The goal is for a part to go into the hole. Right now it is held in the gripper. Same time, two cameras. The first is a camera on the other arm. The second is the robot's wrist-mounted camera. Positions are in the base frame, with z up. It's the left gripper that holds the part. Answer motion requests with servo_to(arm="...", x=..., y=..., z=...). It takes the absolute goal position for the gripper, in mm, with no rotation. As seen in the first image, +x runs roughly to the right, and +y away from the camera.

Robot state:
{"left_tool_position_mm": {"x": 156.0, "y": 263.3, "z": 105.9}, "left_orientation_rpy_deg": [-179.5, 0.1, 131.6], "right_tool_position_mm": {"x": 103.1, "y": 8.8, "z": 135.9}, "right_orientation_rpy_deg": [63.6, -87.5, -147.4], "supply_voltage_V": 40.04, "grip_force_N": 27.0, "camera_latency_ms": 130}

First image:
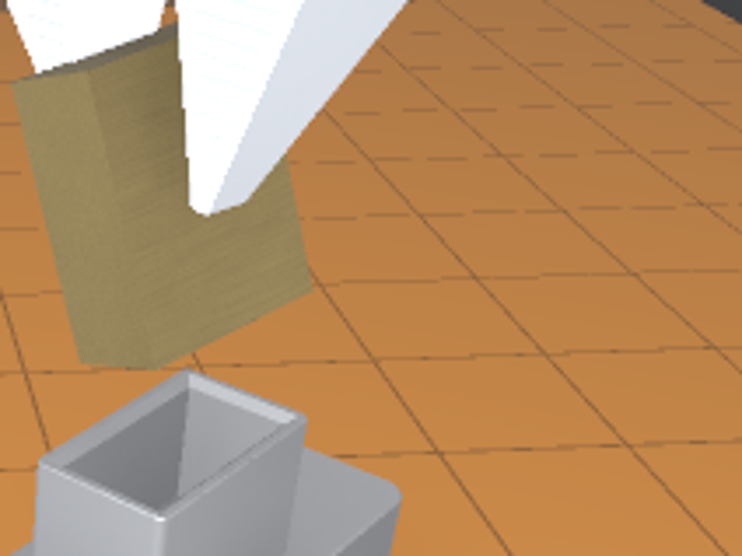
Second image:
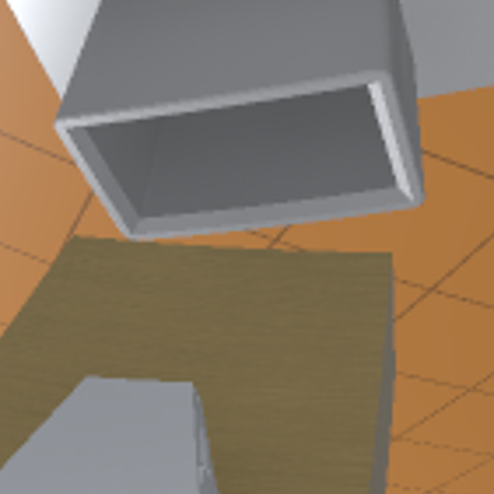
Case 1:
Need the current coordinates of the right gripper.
{"x": 103.1, "y": 8.8, "z": 135.9}
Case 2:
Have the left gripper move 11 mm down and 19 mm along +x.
servo_to(arm="left", x=175.0, y=263.3, z=94.9)
